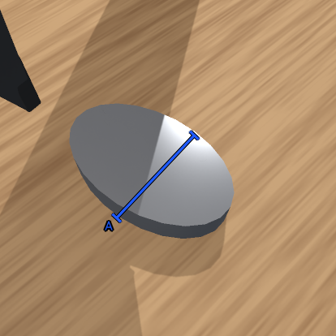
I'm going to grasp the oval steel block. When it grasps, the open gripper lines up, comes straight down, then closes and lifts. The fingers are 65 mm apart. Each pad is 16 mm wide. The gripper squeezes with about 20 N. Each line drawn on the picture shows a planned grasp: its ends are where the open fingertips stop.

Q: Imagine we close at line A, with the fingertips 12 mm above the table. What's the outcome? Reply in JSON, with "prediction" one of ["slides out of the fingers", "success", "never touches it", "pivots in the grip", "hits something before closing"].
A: {"prediction": "success"}
